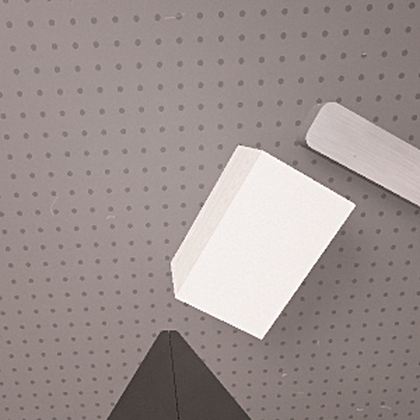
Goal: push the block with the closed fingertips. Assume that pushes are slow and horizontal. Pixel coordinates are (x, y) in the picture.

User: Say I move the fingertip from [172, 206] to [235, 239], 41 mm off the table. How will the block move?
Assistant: It slides along with almost no turn.

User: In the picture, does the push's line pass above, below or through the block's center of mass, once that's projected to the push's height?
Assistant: Through it

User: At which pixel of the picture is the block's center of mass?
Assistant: [249, 238]

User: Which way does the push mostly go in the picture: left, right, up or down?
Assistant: right
